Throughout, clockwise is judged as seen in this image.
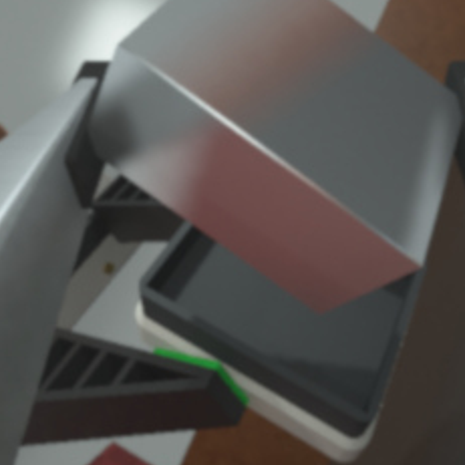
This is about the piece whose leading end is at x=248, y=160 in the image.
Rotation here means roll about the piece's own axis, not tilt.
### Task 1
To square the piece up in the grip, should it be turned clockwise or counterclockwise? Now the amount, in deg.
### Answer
27° counterclockwise
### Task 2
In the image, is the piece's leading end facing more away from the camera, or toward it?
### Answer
away
